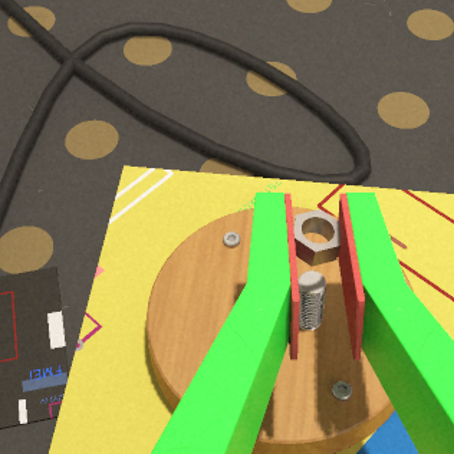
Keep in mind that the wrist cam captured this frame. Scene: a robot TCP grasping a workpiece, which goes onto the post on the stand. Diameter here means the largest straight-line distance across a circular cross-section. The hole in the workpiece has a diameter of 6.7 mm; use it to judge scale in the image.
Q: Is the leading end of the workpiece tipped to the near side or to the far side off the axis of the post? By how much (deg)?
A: 2.2° to the near side

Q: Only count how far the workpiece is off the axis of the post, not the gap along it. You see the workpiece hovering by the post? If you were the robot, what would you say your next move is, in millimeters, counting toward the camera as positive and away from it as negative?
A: +2.6 mm

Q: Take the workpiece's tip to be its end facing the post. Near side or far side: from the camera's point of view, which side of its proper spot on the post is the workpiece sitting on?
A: Far side
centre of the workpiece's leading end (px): x=313, y=245
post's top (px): x=312, y=281
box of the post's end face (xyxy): [298, 270, 326, 293]
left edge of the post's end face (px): x=298, y=280
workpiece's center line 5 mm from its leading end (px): x=317, y=230
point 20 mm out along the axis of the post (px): x=317, y=222
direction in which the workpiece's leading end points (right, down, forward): [-0.11, 0.72, 0.69]
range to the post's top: 20.4 cm
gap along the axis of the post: 0.89 cm
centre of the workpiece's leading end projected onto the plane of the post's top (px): x=311, y=271
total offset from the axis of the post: 0.26 cm
